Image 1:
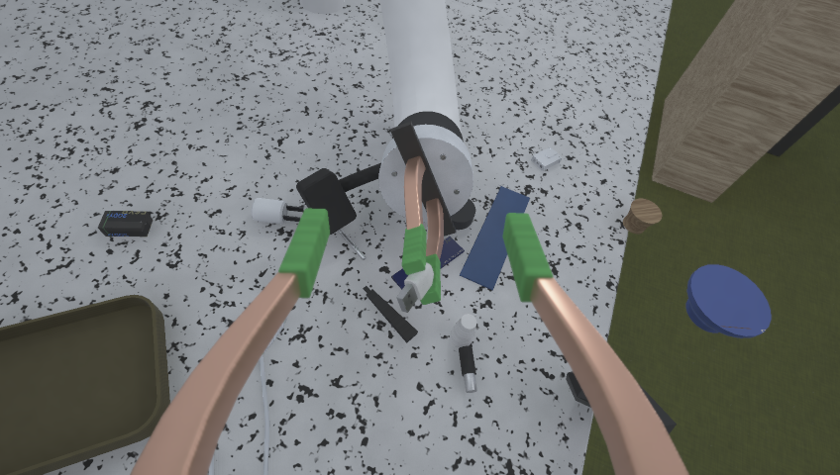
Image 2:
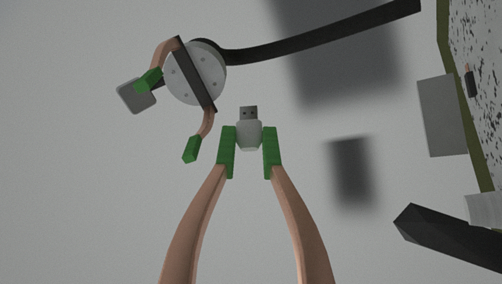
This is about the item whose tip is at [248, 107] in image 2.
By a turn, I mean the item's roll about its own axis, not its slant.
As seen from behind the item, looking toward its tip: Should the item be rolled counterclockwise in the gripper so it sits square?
No

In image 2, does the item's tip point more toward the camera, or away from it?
Away
